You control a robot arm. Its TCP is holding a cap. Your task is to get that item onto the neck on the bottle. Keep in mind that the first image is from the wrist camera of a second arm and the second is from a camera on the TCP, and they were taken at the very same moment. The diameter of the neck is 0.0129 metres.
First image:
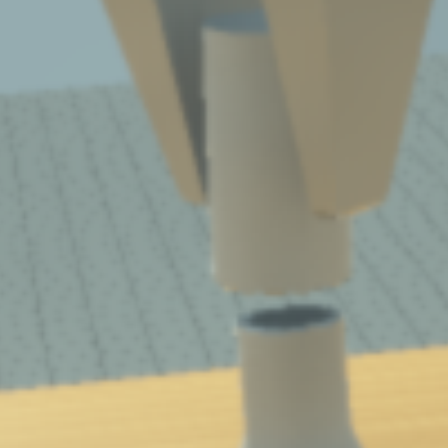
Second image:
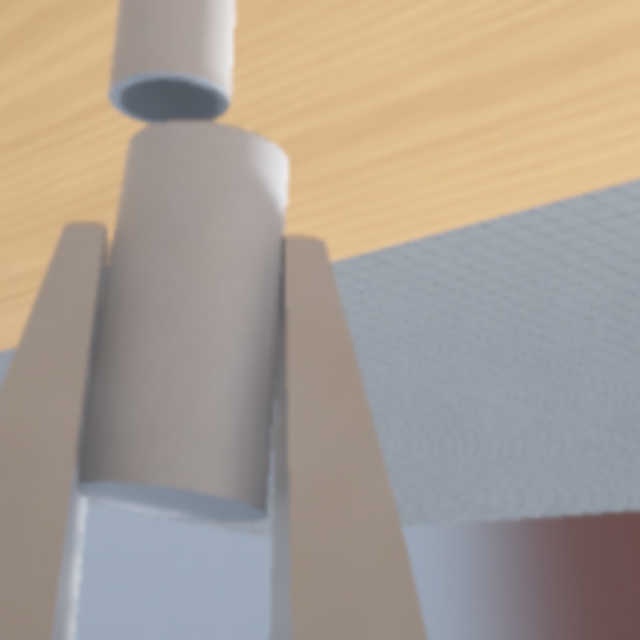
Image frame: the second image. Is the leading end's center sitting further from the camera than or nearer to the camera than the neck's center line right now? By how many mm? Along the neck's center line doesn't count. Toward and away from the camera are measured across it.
Further, 4 mm

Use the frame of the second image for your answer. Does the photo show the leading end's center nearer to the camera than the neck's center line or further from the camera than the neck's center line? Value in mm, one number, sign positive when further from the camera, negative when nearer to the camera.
4

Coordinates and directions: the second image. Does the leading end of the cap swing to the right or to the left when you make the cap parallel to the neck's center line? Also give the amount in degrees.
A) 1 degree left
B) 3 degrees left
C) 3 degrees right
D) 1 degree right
B

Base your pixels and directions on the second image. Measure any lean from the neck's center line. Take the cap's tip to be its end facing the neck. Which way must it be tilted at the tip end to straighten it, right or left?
left

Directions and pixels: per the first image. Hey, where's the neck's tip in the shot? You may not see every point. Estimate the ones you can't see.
[289, 317]

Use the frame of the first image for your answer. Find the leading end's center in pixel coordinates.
[282, 276]

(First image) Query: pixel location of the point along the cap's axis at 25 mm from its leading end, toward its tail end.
[275, 72]

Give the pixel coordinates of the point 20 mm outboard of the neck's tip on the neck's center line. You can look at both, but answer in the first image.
[276, 152]

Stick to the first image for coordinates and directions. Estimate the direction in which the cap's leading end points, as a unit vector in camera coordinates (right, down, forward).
[0.03, 0.96, 0.28]

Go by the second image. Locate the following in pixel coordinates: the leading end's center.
[207, 154]

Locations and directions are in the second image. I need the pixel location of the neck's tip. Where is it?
[169, 102]

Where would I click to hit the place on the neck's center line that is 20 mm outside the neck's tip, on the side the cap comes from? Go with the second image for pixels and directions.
[153, 305]

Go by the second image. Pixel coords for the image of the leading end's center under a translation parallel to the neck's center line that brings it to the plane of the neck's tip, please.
[209, 120]

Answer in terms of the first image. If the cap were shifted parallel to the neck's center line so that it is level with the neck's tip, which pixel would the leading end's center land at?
[284, 306]
